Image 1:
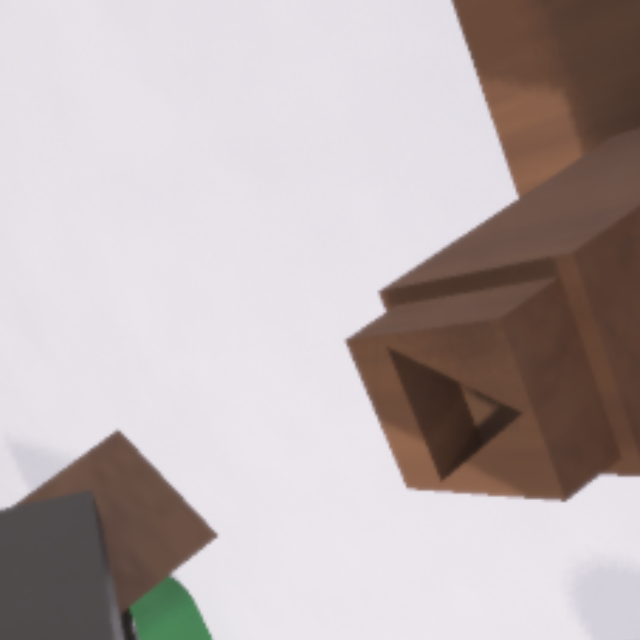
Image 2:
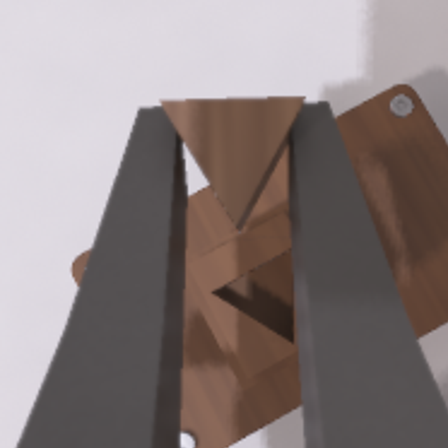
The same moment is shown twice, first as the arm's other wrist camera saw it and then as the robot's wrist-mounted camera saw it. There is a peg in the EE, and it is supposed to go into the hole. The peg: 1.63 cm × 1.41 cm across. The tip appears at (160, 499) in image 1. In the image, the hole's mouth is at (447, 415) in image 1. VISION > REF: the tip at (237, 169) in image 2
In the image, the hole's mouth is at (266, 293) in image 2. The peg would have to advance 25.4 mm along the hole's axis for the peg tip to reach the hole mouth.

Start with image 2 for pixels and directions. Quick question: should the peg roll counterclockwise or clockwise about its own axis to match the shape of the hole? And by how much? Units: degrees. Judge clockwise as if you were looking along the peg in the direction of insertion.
27° counterclockwise
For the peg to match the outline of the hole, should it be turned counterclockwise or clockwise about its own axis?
counterclockwise
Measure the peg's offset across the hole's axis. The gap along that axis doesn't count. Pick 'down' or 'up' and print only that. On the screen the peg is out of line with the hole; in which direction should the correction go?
down
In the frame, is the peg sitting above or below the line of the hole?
Above
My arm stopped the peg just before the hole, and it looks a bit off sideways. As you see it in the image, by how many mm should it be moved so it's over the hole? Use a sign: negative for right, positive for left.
-4.6 mm
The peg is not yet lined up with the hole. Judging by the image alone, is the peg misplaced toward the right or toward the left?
Toward the left
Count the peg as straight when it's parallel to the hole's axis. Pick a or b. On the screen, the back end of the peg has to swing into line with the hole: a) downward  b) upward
b
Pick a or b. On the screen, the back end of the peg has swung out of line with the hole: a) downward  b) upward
a
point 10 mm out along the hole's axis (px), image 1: (376, 465)
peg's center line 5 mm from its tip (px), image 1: (127, 525)
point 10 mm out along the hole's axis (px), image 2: (267, 292)
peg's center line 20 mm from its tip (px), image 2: (235, 152)
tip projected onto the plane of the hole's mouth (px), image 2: (239, 194)
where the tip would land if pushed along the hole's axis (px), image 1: (327, 386)
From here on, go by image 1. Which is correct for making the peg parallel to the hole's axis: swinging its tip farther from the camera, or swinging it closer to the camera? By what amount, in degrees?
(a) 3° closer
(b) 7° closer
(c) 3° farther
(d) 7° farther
a
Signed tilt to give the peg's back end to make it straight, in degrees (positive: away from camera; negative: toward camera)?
+3°
